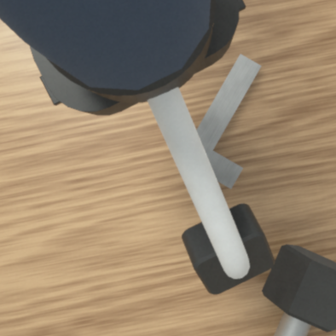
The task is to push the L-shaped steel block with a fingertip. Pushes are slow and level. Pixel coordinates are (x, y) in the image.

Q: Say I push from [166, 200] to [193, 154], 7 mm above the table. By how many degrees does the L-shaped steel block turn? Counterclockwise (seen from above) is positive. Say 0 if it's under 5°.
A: 0
